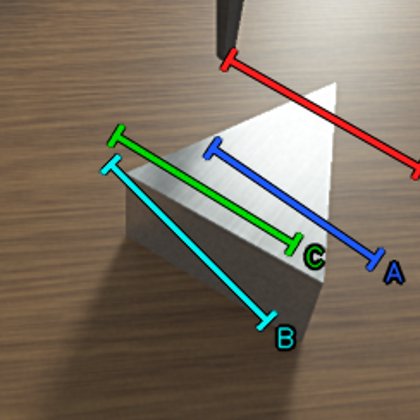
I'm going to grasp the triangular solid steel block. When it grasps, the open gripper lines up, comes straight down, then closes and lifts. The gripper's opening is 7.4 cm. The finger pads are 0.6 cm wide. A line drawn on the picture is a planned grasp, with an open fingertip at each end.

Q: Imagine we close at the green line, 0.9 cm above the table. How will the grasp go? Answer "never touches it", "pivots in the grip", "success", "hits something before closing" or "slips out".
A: hits something before closing
